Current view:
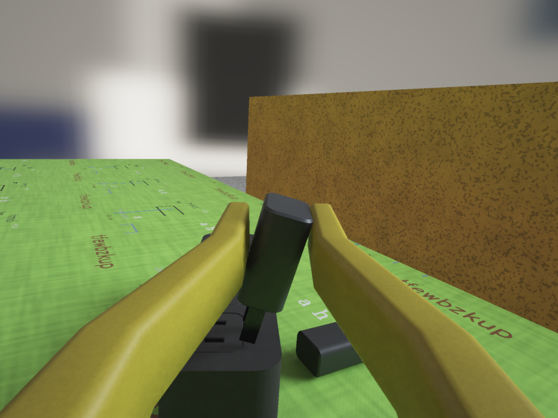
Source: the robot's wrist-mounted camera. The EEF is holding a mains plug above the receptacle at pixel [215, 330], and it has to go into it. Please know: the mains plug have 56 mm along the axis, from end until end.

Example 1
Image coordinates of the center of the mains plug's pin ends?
[248, 331]

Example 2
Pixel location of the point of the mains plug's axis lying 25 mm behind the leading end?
[265, 278]

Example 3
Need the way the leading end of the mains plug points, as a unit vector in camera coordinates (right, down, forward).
[-0.29, 0.91, 0.28]

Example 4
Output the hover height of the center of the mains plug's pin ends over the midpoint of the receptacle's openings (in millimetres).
3

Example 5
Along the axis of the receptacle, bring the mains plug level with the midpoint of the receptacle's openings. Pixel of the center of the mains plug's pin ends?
[248, 337]

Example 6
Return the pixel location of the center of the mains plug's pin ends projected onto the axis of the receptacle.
[215, 325]

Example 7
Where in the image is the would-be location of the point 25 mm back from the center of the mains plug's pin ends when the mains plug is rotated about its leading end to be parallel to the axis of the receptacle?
[250, 274]

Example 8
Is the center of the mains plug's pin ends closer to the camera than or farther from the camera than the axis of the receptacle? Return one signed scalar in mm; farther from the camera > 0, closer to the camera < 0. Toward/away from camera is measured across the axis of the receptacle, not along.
-5

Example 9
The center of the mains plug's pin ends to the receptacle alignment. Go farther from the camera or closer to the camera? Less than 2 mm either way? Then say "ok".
Farther

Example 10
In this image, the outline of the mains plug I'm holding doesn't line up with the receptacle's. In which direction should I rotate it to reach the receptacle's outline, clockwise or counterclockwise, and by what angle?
Counterclockwise, 4°.

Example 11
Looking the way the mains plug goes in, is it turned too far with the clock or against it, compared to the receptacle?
With it

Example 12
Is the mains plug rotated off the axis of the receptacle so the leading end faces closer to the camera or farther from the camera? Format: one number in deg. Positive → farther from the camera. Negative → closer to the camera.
5

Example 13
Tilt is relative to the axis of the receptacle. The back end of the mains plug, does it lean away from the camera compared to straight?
No

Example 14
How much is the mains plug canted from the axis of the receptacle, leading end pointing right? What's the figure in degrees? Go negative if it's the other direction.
-13

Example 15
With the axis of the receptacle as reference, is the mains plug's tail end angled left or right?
Right
